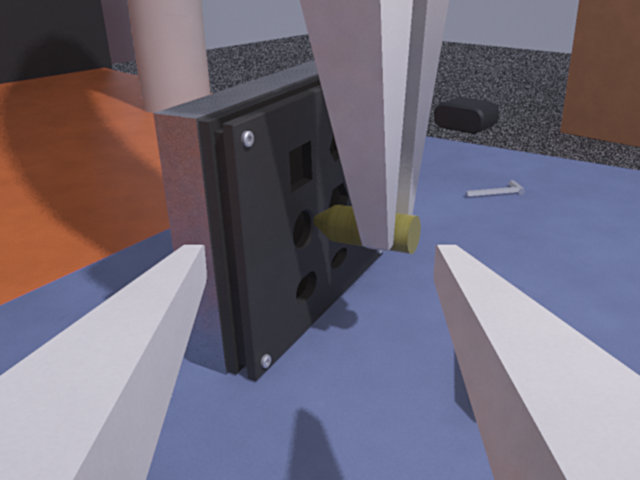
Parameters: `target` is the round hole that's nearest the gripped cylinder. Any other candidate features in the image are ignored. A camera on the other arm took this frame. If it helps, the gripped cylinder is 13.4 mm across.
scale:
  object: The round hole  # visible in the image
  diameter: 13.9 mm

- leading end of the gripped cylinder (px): (315, 220)
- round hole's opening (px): (304, 229)
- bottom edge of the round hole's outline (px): (300, 248)
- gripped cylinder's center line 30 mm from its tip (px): (391, 231)
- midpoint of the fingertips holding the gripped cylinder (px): (387, 239)
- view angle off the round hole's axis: 62°
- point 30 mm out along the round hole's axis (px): (378, 245)
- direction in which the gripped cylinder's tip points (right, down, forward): [-0.89, -0.15, 0.44]
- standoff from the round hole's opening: 4 mm
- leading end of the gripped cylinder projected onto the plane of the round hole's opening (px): (307, 218)
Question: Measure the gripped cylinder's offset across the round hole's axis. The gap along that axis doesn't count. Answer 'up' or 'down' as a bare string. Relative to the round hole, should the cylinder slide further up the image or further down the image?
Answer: down
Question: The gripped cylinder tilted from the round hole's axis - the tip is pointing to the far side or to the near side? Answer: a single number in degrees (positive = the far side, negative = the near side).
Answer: -1
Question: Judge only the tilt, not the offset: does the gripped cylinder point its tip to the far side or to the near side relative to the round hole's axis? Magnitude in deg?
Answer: near side, 1°
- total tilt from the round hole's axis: 2°
